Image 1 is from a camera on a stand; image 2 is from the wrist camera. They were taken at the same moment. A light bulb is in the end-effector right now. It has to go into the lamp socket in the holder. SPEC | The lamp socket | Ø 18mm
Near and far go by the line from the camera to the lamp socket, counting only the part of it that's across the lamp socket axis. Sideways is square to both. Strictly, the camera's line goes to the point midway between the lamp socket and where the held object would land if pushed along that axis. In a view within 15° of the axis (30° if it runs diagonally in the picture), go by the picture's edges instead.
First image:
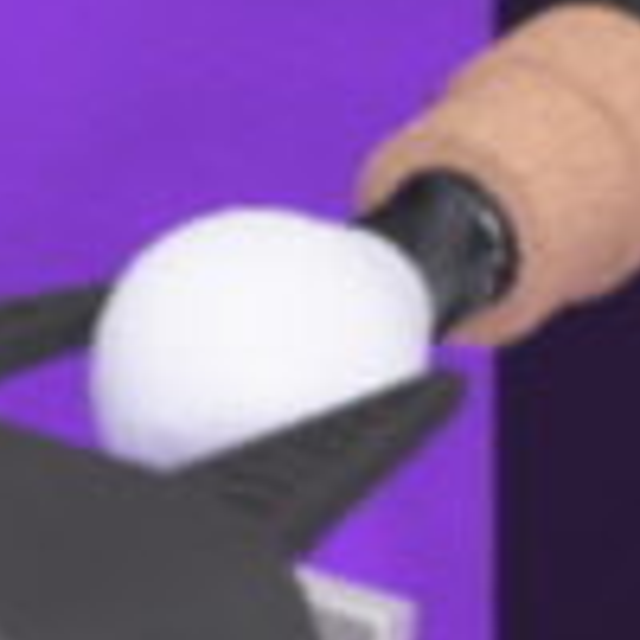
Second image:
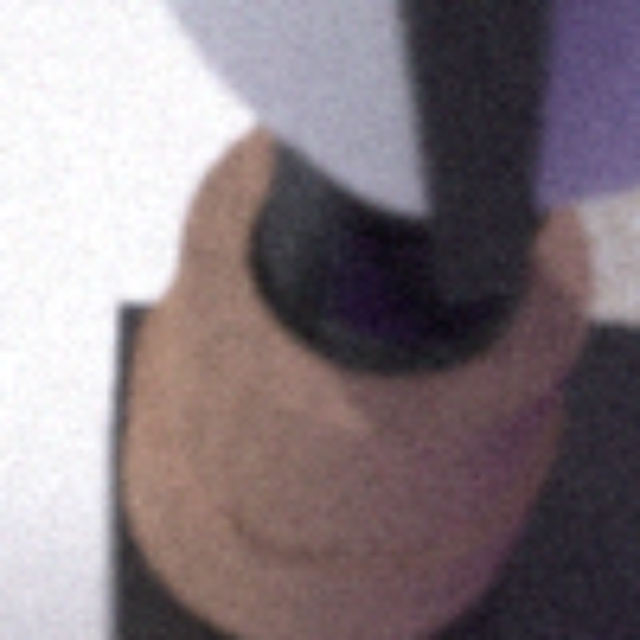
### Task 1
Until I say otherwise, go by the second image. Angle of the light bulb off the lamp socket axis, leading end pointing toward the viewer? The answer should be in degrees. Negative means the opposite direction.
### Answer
0

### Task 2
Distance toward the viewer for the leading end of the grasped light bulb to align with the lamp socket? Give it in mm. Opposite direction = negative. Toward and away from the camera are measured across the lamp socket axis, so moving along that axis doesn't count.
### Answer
0.3

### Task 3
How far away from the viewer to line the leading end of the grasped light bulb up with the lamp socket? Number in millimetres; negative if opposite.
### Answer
-0.3
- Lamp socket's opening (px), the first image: (453,238)
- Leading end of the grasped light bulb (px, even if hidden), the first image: (449,243)
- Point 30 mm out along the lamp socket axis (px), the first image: (304,345)
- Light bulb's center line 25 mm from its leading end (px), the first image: (326,330)
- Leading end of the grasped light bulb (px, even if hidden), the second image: (393,245)
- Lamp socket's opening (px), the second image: (389,258)
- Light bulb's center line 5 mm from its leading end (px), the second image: (405,204)
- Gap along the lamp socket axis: 1.2 mm
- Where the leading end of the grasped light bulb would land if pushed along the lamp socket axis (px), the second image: (390,255)
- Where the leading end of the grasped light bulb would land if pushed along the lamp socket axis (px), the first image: (455,239)

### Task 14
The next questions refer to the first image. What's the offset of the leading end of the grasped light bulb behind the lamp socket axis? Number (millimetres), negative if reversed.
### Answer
-0.1
